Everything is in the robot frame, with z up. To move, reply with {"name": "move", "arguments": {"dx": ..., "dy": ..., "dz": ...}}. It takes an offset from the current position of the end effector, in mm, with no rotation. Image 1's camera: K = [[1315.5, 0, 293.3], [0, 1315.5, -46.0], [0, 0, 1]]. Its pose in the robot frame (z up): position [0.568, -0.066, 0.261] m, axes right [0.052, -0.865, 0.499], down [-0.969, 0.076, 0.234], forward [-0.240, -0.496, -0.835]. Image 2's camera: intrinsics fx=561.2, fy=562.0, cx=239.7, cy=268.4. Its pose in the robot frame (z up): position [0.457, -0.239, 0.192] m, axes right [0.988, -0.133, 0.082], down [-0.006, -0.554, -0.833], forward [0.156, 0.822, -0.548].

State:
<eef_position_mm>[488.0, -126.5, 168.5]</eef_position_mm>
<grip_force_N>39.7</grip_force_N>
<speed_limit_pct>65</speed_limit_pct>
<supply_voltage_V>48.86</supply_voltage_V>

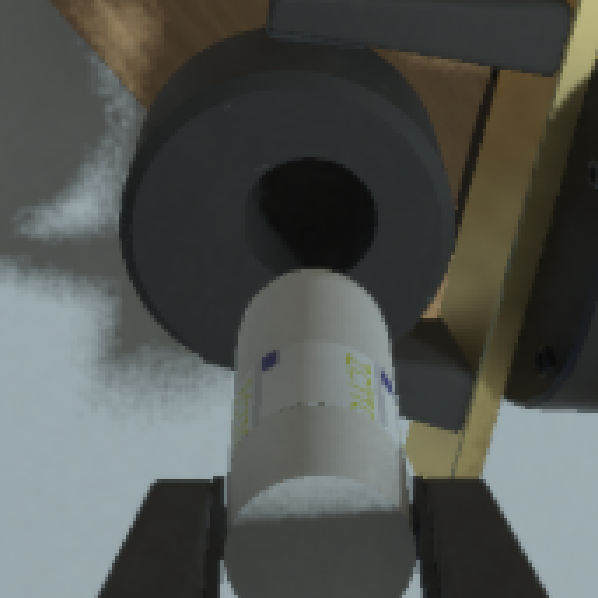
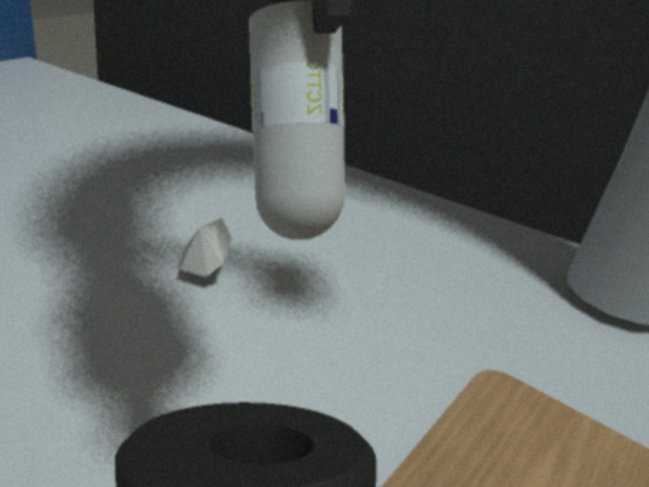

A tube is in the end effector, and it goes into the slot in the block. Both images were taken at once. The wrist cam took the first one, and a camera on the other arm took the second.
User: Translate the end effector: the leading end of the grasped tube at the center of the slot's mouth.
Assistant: {"name": "move", "arguments": {"dx": -7.9, "dy": -21.1, "dz": -35.2}}
